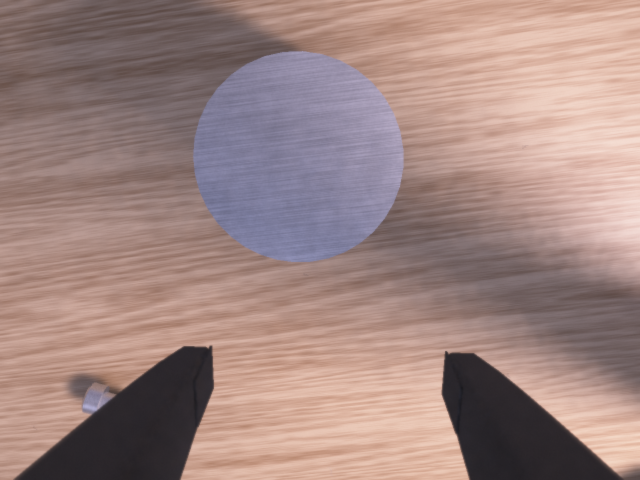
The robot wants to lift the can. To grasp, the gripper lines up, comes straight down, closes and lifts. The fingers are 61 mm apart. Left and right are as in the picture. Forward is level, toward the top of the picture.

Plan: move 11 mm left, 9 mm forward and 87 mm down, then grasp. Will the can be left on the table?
Yes.

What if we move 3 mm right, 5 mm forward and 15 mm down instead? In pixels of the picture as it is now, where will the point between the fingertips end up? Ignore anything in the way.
(339, 328)

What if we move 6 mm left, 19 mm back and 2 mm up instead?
(303, 436)

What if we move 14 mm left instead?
(276, 369)

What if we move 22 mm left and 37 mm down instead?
(262, 312)

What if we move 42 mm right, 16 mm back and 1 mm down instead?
(482, 421)

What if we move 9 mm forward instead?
(327, 339)

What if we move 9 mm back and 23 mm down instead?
(328, 357)
